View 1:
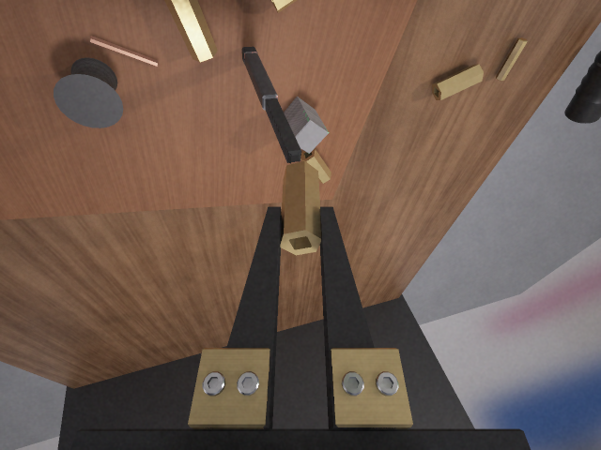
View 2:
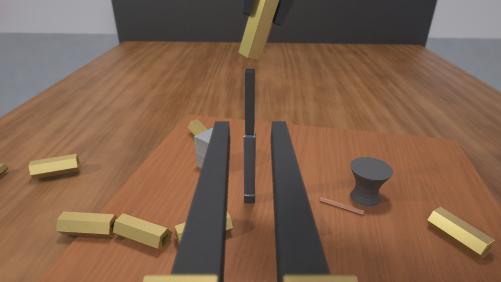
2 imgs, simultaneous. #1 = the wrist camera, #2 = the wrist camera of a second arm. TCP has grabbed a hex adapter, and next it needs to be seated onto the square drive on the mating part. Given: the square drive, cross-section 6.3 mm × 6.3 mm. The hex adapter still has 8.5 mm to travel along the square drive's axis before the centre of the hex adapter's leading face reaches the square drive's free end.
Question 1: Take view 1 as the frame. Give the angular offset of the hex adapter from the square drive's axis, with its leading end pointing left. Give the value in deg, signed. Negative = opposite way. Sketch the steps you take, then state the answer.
Leading end at (300, 174)
30 mm back along its center line: (300, 229)
If it were straight, that would be at (324, 228)
The difference has a component of 21.7 px left
At about 2.71 px/mm, that's 21.7 / 2.71 = 8.0 mm
Its tail end leans asin(8.0 / 30) = 15° that way, so its leading end points right
Answer: -15
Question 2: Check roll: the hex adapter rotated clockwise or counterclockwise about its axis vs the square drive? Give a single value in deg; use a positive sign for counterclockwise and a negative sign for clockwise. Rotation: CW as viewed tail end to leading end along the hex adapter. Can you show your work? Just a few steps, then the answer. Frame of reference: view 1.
Across its leading end, its midline runs from (284, 178) to (317, 170)
Matched to the square drive, that would run from (283, 173) to (317, 175)
So it's rolled about 21° counterclockwise
Answer: 21
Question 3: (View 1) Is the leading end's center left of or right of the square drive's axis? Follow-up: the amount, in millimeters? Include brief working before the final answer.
Leading end at (300, 174), square drive at (295, 158)
Gap along the axis ≈ 8.5 mm
Pushed straight on, it lands at (294, 161)
Its miss has a component of 1.5 px left
Scale that way ≈ 2.27 px/mm
Offset = 1.5 / 2.27 = 0.7 mm
Answer: Left, 0.7 mm
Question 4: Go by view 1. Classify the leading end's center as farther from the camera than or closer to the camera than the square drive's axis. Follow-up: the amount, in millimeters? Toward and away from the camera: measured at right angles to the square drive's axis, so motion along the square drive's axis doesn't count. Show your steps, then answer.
View 1: leading end at (300, 174), square drive at (295, 158)
View 2: leading end at (250, 55), square drive at (249, 69)
Let g be the gap along the axis, d the offset away from view 1's camera, and s the offset to the right in view 1
s ≈ -0.6 mm
In view 1 it looks 7.1 mm out along the axis: 0.68 g + 0.73 d = 7.1
In view 2 it looks 8.7 mm out along the axis: 0.96 g + 0.28 d - 0.1 s = 8.7
Solving: g = 8.5 mm, d = 1.8 mm
Answer: Farther, 1.8 mm
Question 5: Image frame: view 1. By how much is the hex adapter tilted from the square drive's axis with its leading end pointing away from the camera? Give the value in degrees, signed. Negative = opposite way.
7
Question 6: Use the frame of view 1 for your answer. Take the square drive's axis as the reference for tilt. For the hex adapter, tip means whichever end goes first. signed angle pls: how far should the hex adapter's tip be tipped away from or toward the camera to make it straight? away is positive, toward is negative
-7°
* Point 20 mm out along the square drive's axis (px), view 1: (309, 190)
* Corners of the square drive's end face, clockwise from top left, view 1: (289, 154), (301, 153), (300, 162), (289, 163)
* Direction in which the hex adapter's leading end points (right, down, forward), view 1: [0.00, -0.78, 0.63]
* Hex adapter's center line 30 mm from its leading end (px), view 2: (265, 6)
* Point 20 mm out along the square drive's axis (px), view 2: (250, 36)
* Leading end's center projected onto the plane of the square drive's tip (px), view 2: (250, 68)
